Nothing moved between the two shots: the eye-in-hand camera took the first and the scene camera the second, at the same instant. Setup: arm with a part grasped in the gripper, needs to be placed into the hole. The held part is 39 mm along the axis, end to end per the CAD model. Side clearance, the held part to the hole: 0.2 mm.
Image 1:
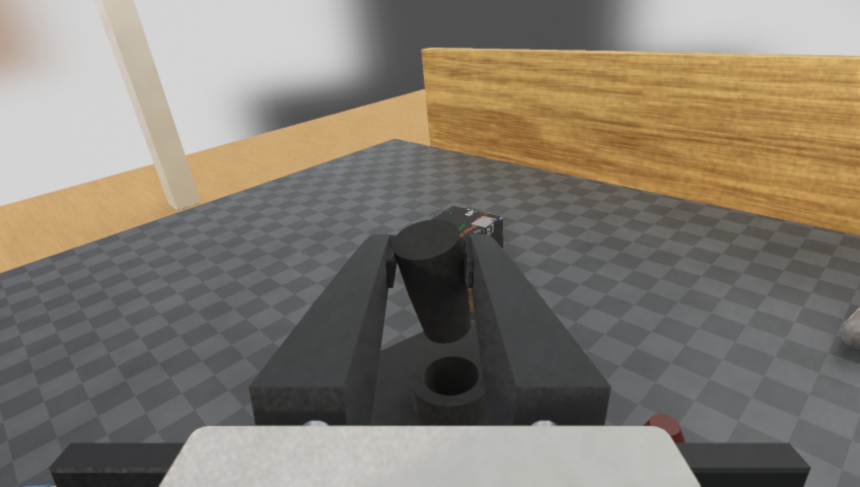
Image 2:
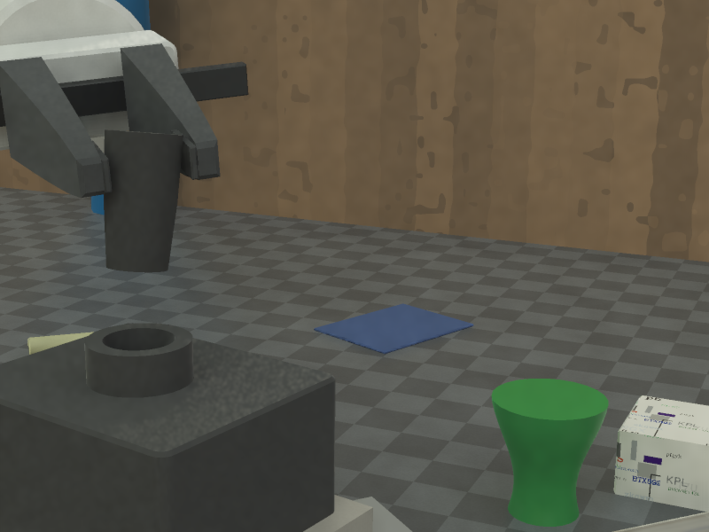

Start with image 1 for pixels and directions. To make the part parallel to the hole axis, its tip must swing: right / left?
left
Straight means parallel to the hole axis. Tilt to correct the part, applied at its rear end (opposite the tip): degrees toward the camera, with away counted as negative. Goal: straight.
-6°
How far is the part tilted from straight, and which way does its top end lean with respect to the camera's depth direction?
6 degrees, top end toward the camera
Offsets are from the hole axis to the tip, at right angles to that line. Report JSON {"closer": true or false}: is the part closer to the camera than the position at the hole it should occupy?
{"closer": false}
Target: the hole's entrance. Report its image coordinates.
(451, 375)
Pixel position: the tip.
(447, 325)
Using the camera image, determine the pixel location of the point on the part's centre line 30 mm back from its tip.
(430, 260)
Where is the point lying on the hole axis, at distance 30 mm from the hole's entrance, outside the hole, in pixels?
(445, 310)
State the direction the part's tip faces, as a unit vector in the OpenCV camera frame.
[0.20, 0.81, 0.55]
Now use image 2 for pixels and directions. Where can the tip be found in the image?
(137, 268)
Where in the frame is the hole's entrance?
(139, 339)
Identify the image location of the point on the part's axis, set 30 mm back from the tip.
(142, 163)
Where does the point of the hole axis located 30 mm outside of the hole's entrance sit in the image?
(135, 239)
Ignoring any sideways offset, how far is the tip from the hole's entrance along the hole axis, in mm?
22 mm
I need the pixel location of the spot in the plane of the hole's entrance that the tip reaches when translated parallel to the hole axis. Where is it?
(139, 341)
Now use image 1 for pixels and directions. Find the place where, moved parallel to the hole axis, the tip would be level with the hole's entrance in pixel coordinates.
(451, 371)
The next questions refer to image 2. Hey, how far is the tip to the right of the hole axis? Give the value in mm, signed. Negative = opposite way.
0
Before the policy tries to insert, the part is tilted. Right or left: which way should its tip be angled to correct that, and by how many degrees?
Right, 5 degrees
